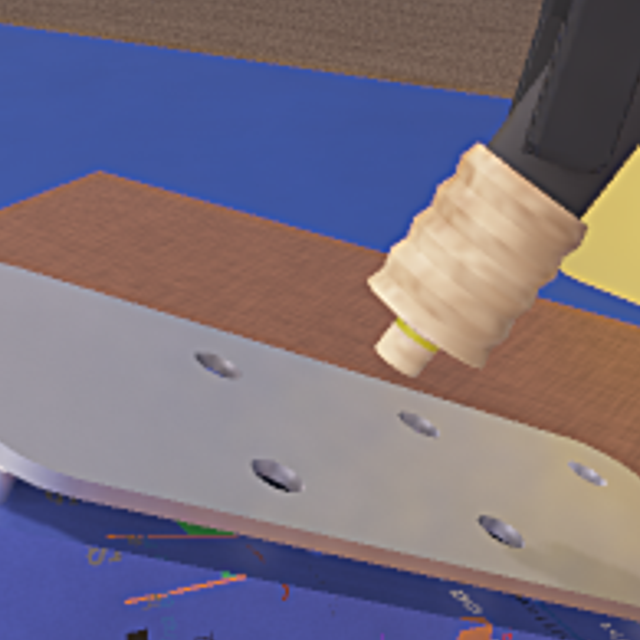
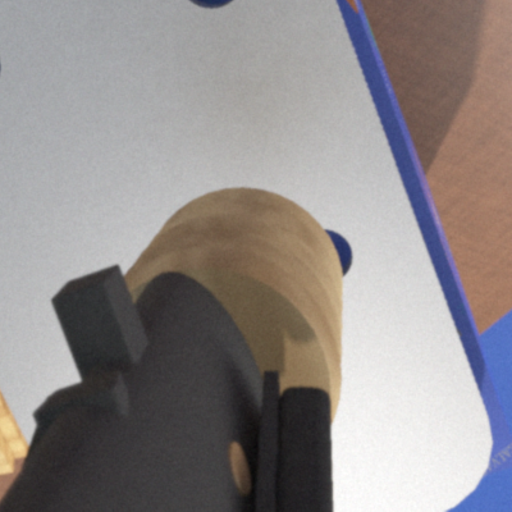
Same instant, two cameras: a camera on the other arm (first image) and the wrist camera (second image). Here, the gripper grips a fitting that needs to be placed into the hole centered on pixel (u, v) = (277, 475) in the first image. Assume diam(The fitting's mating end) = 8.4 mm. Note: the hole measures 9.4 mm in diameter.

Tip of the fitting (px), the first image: (395, 362)
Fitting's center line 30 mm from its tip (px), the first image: (510, 215)
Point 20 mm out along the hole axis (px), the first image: (332, 369)
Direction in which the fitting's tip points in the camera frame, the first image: [-0.60, 0.78, 0.20]
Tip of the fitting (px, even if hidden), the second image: (250, 265)
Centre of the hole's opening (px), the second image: (322, 257)
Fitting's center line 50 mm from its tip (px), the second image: (175, 477)
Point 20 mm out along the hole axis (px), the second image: (323, 328)
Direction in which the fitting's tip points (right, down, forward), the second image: [0.04, -0.07, 1.00]
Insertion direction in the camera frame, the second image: [0.00, -0.25, 0.97]
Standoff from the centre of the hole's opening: 2.25 cm
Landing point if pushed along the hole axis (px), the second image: (260, 194)
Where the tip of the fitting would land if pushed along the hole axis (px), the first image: (335, 475)

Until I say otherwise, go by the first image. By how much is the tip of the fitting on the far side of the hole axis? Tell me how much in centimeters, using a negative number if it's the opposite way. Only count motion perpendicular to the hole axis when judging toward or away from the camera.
1.12

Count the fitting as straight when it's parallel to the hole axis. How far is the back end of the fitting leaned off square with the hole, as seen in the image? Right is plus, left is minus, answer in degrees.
10°

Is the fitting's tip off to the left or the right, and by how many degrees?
The left, 10°

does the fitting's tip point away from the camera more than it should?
no

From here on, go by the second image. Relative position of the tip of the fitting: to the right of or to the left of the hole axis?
Left

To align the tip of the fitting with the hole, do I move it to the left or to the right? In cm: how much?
Right, 0.99 cm
